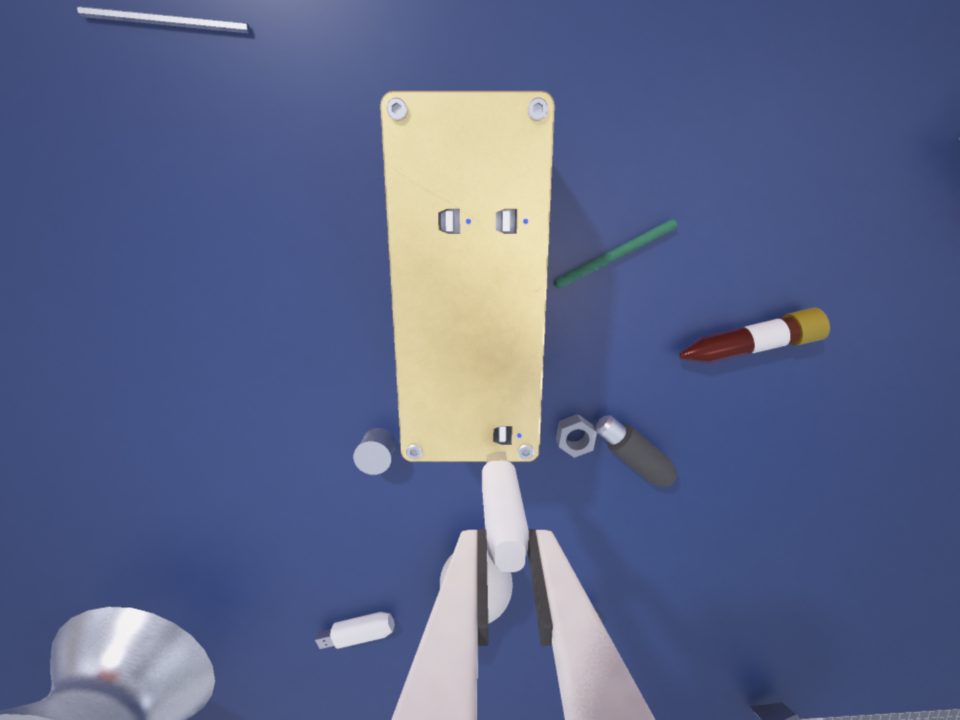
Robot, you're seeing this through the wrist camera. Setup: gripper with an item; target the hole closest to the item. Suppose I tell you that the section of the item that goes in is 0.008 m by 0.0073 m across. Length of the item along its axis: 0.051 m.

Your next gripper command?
Tilt the item's tail end 2 deg left, pivoting on its leading end. Move the item 3.4 mm right and 6.0 mm closer to the camera. Then slide it straight in.
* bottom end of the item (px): (496, 460)
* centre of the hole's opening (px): (502, 435)
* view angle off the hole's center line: 27 deg
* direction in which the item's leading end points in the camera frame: [-0.04, -0.30, 0.95]
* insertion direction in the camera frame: [0.00, -0.30, 0.95]
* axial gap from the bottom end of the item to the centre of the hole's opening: 8.7 mm
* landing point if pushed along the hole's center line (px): (495, 449)
